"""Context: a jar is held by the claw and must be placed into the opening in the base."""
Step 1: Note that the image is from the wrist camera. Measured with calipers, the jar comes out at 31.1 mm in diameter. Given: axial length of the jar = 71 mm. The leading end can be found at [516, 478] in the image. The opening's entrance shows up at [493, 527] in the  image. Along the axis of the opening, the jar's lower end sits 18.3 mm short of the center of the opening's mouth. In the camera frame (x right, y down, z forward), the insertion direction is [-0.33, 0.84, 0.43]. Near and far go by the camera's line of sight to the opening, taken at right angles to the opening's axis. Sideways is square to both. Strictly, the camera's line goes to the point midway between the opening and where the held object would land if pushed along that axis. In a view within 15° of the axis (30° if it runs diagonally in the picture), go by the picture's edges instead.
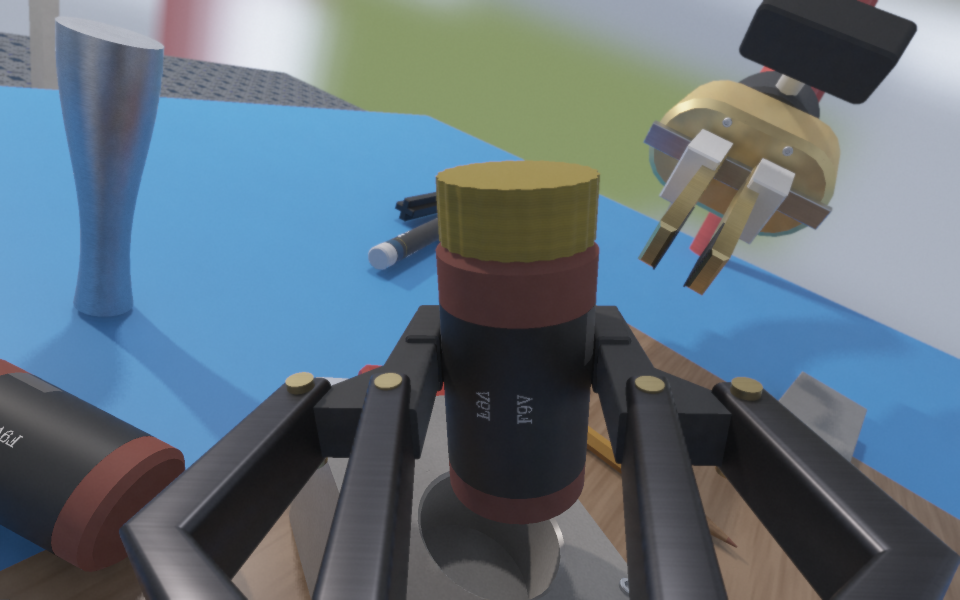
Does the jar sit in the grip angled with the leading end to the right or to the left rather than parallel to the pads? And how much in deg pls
0 degrees

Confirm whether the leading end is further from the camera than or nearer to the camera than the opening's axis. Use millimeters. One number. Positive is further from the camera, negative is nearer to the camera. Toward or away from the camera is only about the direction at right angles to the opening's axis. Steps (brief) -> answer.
Leading end at [516, 478], opening at [493, 527]
Gap along the axis ≈ 18.3 mm
Pushed straight in, it lands at [490, 529]
Its miss has a component of 3.3 px nearer to the camera
Scale that way ≈ 3.06 px/mm
Offset = 3.3 / 3.06 = 1.1 mm
Answer: -1.1

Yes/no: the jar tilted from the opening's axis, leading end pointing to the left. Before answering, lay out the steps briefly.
Leading end at [516, 478]
50 mm back along its center line: [516, 279]
If it were straight, that would be at [608, 298]
The difference has a component of 89.2 px to the left
At about 5.13 px/mm, that's 89.2 / 5.13 = 17.4 mm
Its top leans asin(17.4 / 50) = 20° that way, so its leading end points to the right
Answer: No
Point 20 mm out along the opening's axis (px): [521, 471]
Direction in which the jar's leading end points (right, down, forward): [0.03, 0.92, 0.40]
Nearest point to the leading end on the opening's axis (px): [519, 476]
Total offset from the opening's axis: 1.1 mm
